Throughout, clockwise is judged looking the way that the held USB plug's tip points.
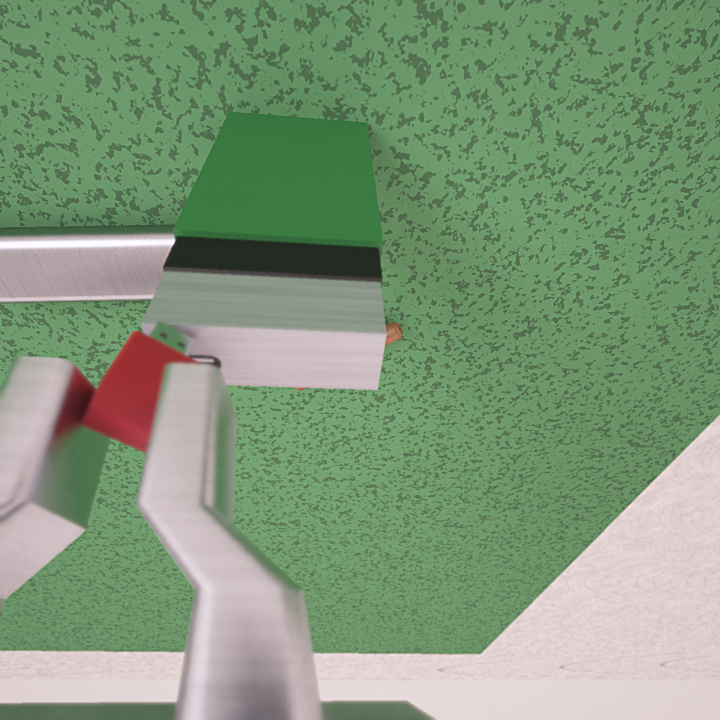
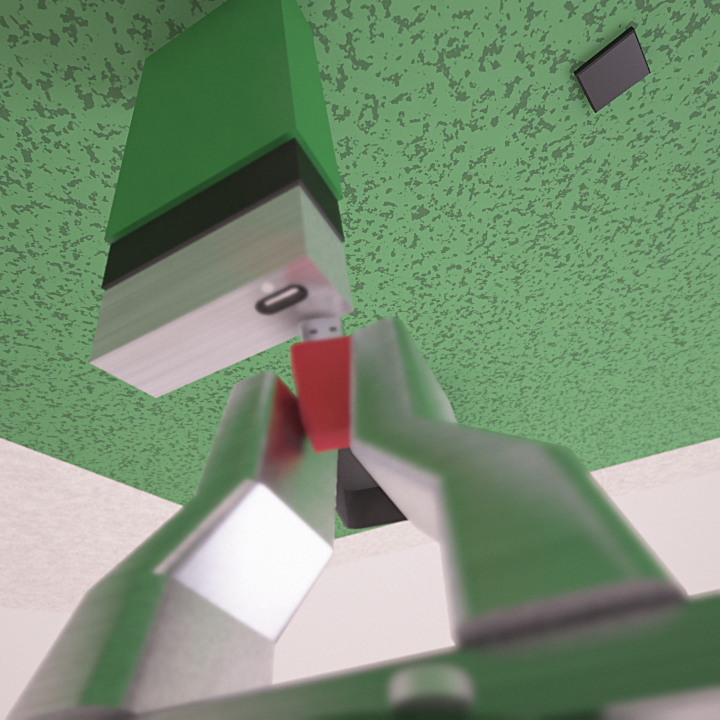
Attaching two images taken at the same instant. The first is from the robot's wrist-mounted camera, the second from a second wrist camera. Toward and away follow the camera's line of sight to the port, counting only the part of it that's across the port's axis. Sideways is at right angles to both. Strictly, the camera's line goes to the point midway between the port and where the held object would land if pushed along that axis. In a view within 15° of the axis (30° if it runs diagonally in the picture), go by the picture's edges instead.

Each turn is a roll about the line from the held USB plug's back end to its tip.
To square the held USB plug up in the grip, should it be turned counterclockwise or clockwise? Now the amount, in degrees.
32 degrees counterclockwise

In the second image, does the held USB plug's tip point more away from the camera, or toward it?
away

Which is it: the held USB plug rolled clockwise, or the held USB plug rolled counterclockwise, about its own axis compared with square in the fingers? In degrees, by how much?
32 degrees clockwise
